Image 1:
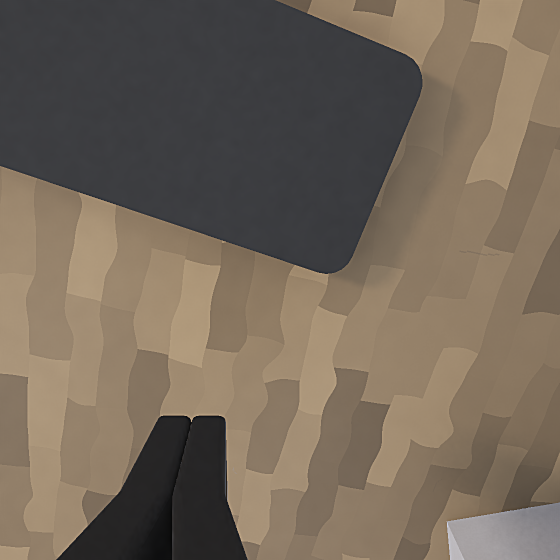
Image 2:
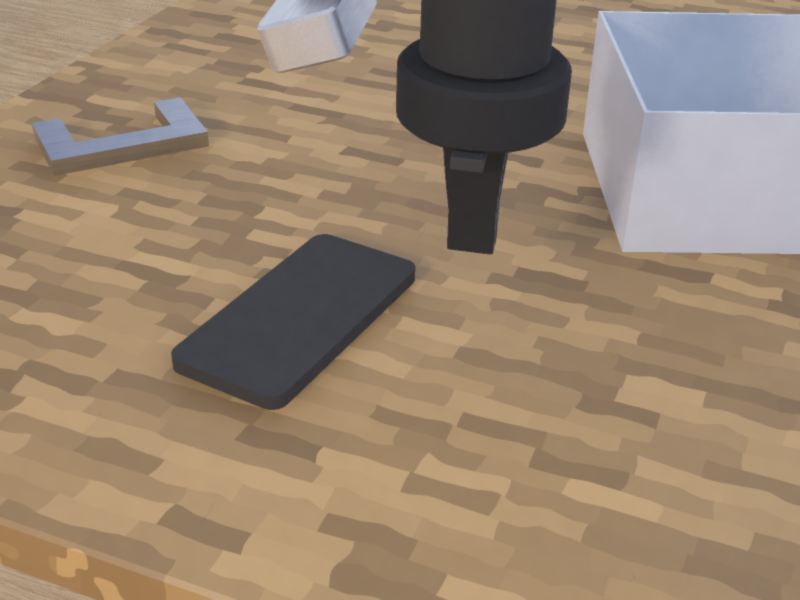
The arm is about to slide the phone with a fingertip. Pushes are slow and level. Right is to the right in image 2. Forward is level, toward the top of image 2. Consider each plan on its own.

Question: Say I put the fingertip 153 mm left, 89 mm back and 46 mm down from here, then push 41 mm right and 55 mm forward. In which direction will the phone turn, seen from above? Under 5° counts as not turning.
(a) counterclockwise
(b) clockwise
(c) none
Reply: c

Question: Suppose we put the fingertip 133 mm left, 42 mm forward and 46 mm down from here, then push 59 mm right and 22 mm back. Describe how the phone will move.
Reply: It slides, and turns clockwise by about 30° (seen from above).

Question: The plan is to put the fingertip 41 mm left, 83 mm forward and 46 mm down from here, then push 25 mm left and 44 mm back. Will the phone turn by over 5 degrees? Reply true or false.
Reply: false

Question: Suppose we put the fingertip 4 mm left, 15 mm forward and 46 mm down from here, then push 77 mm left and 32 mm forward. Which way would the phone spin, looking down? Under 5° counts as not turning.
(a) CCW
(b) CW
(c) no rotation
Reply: a

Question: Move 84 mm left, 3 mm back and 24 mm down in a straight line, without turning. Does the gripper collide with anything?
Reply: No

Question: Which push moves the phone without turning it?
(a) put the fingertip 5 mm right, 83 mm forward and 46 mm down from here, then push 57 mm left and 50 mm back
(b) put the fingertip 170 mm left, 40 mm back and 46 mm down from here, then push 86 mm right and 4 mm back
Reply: (a)

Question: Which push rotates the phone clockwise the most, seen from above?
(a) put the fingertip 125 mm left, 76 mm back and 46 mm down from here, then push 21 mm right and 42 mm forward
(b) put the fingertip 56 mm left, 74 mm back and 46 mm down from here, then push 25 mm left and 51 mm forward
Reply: (b)

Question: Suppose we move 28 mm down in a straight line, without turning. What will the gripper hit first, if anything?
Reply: Nothing
